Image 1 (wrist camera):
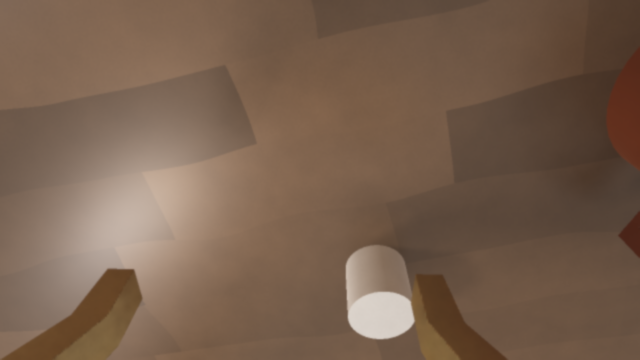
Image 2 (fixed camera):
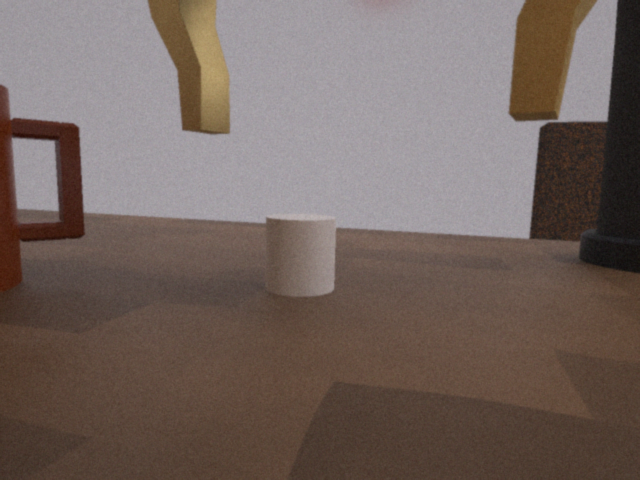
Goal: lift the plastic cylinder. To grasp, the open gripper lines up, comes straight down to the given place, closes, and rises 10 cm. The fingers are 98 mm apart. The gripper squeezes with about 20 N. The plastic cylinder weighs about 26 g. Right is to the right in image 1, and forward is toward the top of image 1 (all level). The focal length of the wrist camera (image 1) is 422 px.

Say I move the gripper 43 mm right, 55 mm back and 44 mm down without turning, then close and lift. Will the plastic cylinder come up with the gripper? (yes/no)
yes

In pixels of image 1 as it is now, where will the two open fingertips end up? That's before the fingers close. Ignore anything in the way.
(278, 302) and (470, 306)

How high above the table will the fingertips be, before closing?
24 mm

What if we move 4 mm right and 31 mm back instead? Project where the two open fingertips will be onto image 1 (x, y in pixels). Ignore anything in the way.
(166, 342) and (414, 347)

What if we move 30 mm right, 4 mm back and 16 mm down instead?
(233, 263) and (482, 267)

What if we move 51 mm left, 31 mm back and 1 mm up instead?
(27, 341) and (273, 346)
